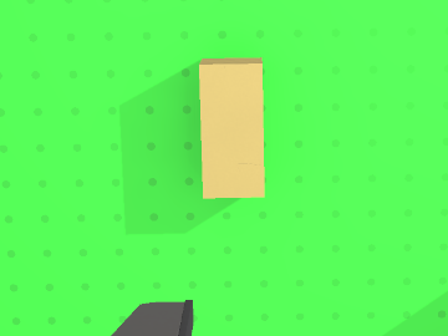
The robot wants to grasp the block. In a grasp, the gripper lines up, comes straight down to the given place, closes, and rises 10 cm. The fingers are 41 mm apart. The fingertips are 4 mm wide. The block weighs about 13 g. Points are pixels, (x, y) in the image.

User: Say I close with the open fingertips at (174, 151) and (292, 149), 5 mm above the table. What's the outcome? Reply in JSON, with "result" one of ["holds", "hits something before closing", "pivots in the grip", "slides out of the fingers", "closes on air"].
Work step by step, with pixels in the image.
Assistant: Way in: clear.
The fingers overlap it by 10 mm from their tips.
Width at the pads: 20 mm
Once gripped, the pads press on it head-on.
Weight: about 13 g
Center of mass: (232, 126), 9 mm horizontally from the middle of where it's gripped
The pads can hold that.
Answer: {"result": "holds"}
